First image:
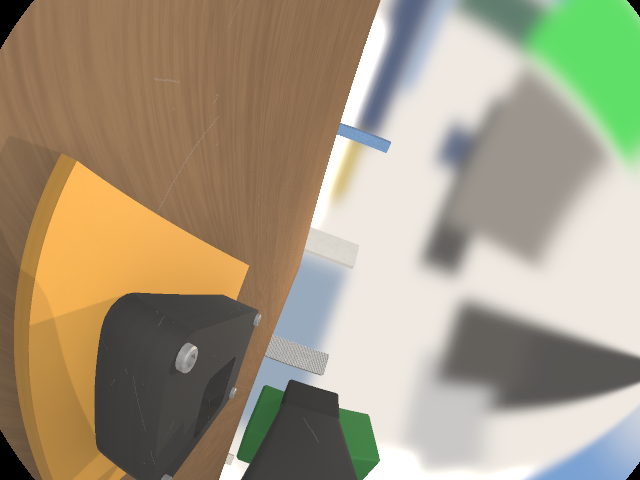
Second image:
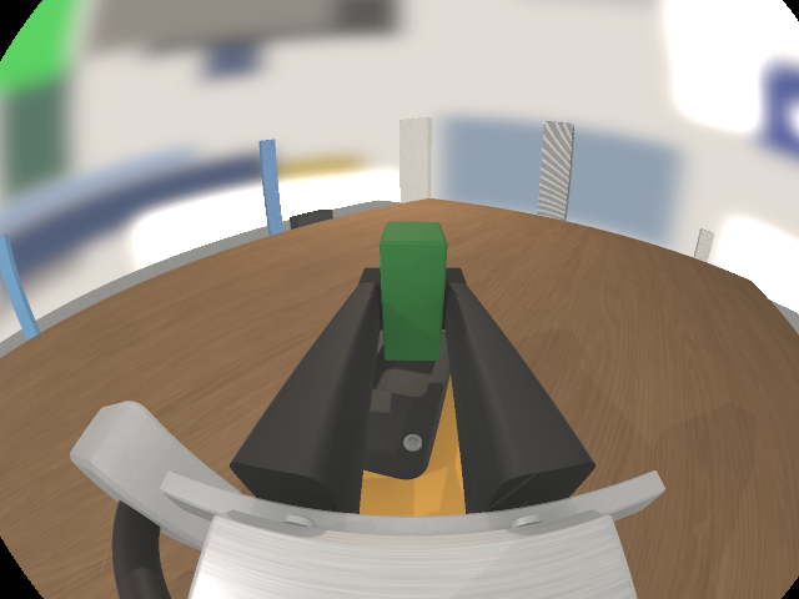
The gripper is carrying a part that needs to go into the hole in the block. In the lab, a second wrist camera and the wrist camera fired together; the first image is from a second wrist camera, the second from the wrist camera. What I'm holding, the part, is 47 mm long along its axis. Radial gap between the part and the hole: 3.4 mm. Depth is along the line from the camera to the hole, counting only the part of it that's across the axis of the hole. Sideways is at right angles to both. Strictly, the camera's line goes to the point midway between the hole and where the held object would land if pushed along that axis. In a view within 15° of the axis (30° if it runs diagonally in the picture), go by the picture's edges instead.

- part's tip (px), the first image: (250, 420)
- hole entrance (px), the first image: (215, 395)
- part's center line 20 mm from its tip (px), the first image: (299, 437)
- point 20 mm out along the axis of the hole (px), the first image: (264, 415)
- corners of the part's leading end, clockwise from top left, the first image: (263, 385), (253, 414), (236, 456), (245, 428)
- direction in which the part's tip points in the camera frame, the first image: [-0.93, -0.36, -0.02]
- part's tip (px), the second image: (412, 340)
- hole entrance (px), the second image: (402, 366)
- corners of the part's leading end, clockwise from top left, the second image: (391, 323), (433, 323), (436, 360), (386, 360)
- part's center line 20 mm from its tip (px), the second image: (412, 298)
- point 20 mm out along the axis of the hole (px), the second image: (401, 329)
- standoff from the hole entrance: 15.5 mm
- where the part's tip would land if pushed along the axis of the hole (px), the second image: (412, 368)
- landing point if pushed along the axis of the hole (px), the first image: (212, 404)

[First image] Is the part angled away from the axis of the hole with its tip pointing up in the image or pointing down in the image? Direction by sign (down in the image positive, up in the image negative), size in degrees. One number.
-1

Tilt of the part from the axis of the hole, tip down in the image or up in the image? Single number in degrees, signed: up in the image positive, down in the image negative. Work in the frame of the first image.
1

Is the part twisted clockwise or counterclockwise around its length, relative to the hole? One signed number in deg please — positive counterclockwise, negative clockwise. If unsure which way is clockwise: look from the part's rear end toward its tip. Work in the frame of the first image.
14

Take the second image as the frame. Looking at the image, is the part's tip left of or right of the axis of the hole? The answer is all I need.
right
